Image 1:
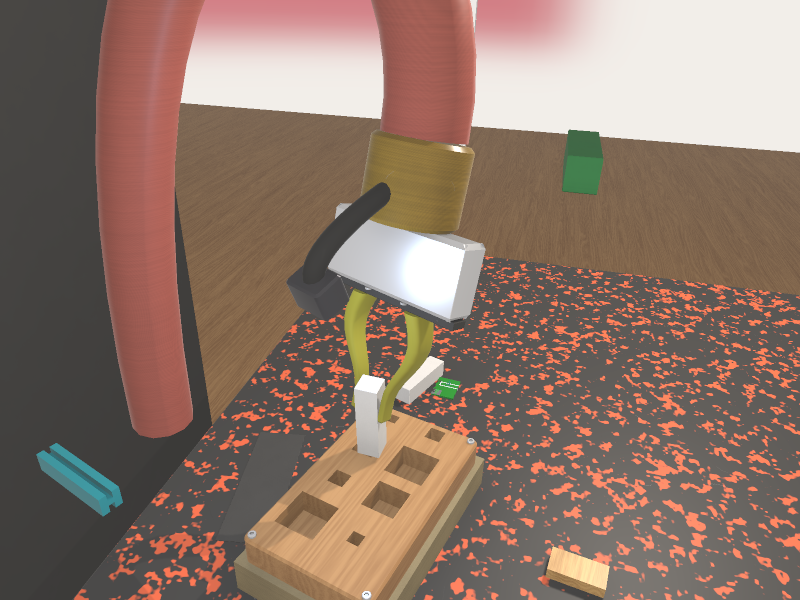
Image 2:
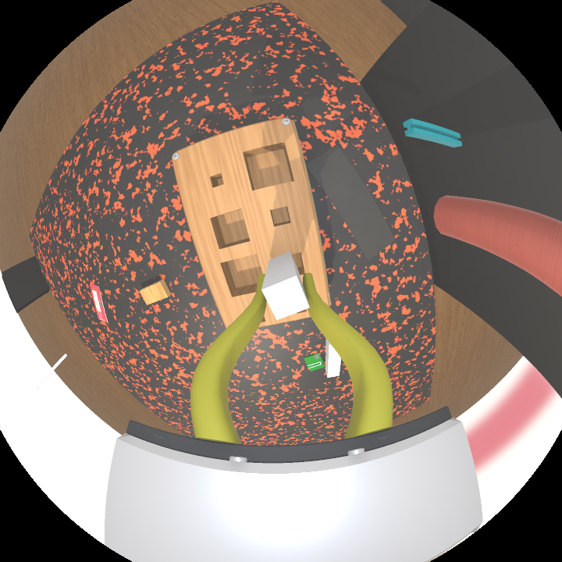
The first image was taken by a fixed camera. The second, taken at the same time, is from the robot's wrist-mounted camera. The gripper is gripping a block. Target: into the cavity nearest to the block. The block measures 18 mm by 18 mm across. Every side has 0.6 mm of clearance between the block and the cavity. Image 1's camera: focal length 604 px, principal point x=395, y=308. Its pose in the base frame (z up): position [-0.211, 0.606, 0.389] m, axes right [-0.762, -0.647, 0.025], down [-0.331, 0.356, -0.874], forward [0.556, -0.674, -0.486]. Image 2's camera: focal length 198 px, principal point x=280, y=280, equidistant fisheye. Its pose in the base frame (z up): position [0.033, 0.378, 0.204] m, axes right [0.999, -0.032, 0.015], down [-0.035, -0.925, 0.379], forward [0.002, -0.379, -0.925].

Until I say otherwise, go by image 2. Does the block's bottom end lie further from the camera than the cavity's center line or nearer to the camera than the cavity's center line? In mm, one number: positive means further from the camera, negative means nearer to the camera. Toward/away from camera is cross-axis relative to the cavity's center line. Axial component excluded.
-2.1
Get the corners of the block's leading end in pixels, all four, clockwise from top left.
x=269, y=259, x=290, y=251, x=298, y=271, x=278, y=279
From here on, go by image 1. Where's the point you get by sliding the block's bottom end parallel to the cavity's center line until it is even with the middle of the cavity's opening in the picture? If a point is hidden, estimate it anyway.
x=372, y=450
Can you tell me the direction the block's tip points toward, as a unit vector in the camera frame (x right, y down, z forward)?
[0.01, 0.84, 0.54]
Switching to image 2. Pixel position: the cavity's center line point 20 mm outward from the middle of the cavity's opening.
x=293, y=274
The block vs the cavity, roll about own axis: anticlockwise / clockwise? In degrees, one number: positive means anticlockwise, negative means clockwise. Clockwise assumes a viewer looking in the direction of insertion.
10.3
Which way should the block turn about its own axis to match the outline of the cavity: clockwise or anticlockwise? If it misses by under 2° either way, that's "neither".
Clockwise
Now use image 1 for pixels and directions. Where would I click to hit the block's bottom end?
x=372, y=447
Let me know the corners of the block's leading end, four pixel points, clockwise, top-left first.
x=366, y=437, x=386, y=442, x=378, y=458, x=357, y=453
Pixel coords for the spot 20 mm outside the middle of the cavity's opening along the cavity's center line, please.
x=367, y=427
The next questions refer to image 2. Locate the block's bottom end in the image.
x=284, y=265
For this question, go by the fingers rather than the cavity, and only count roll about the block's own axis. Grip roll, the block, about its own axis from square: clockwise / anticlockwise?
Anticlockwise
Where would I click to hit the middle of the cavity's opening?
x=291, y=265
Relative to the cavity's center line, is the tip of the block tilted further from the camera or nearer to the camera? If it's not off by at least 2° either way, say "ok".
Further
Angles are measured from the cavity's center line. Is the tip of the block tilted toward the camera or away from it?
away
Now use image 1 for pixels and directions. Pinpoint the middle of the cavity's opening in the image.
x=367, y=446
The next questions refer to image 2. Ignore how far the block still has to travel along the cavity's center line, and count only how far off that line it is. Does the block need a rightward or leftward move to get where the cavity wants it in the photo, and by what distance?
Rightward, 6.1 mm
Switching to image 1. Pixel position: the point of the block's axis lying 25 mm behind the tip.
x=371, y=424
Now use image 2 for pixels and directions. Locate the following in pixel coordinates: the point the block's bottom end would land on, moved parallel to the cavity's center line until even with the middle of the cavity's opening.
x=283, y=264
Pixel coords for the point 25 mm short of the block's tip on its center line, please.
x=284, y=274
